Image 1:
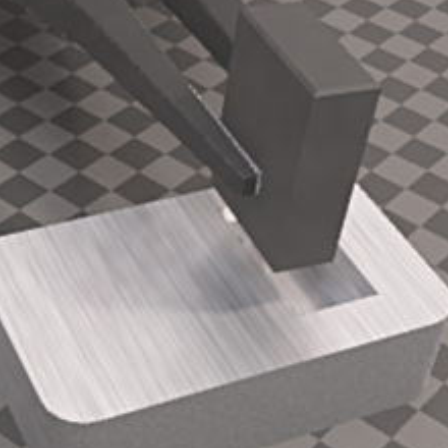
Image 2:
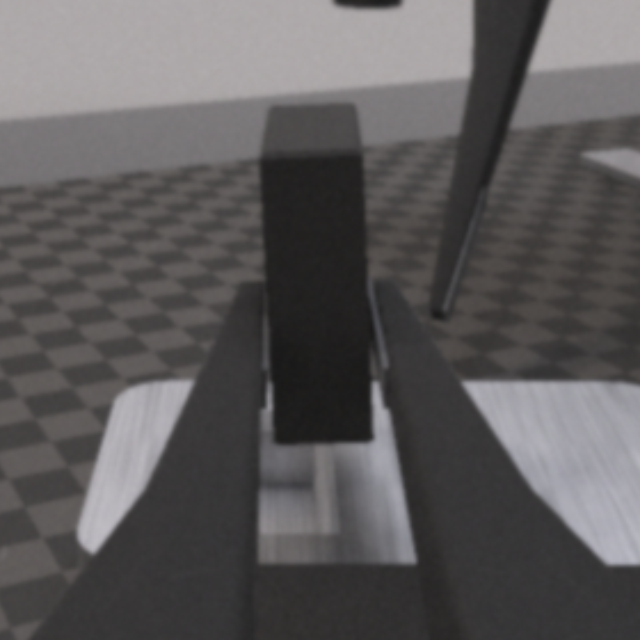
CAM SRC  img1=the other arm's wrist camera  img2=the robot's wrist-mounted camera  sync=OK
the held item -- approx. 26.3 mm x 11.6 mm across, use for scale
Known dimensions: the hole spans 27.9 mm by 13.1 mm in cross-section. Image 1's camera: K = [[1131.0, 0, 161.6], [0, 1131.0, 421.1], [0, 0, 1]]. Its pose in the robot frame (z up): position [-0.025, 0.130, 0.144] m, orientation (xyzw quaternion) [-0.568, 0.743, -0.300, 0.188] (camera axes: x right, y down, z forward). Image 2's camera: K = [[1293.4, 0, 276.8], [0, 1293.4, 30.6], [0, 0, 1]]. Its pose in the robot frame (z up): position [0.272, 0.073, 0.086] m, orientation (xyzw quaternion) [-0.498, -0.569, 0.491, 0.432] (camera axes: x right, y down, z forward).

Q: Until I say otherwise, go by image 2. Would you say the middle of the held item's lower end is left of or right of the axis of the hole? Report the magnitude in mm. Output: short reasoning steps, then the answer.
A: Leading end at [323, 397], hole at [265, 466]
Gap along the axis ≈ 8.7 mm
Pushed straight in, it lands at [322, 463]
Its miss has a component of 57.4 px right
Scale that way ≈ 7.97 px/mm
Offset = 57.4 / 7.97 = 7.2 mm
Final answer: 7.2 mm right
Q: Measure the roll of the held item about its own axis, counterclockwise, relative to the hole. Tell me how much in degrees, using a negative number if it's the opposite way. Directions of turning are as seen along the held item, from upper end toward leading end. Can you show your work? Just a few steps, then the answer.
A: Across its leading end, its midline runs from [282, 399] to [364, 396]
Matched to the hole, that would run from [282, 399] to [364, 395]
So it's rolled about 2° clockwise
Final answer: -2
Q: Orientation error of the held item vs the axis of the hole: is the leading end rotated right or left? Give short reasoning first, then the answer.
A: Leading end at [323, 397]
30 mm back along its center line: [313, 163]
If it were straight, that would be at [325, 163]
The difference has a component of 12.5 px left
At about 8.24 px/mm, that's 12.5 / 8.24 = 1.5 mm
Its upper end leans asin(1.5 / 30) = 3° that way, so its leading end points right
Final answer: right
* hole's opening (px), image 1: [295, 250]
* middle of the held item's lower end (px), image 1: [269, 223]
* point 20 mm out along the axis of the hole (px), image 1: [313, 160]
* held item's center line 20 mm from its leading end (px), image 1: [290, 126]
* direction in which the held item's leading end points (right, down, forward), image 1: [-0.11, 0.67, 0.73]
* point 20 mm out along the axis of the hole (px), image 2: [265, 313]
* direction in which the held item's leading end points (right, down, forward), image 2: [0.05, 0.99, 0.15]
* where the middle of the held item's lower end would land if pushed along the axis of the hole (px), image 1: [263, 261]
